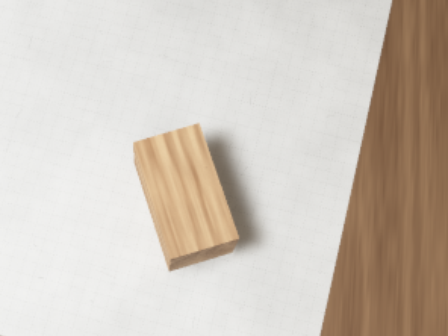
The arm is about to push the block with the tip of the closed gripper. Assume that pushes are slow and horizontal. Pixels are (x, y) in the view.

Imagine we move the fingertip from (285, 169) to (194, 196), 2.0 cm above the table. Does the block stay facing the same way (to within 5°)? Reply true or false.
true
